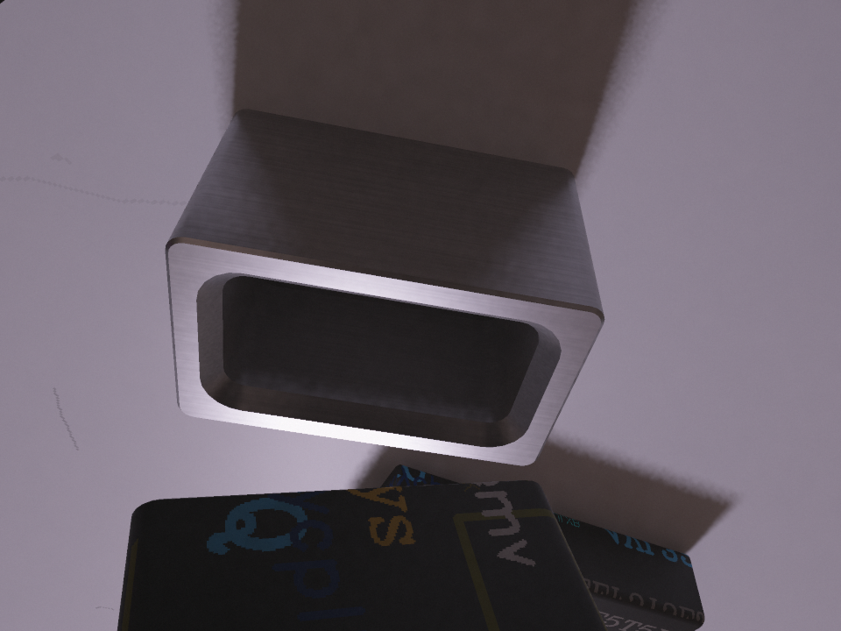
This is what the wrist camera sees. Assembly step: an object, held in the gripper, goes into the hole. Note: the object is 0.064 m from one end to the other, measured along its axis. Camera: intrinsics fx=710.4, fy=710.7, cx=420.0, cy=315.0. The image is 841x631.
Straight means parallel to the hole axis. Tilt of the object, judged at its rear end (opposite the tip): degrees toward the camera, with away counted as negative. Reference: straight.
8°

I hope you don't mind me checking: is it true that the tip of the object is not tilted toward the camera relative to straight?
Yes

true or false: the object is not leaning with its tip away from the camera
false

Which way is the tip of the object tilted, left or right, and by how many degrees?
Left, 14 degrees

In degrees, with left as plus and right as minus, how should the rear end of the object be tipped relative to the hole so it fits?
+14°

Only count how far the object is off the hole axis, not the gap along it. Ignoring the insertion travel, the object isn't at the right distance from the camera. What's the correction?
Move it farther from the camera.

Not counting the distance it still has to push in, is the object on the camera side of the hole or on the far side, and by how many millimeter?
On the camera side, 2.0 mm.

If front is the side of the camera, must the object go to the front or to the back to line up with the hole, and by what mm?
To the back, 2.0 mm.
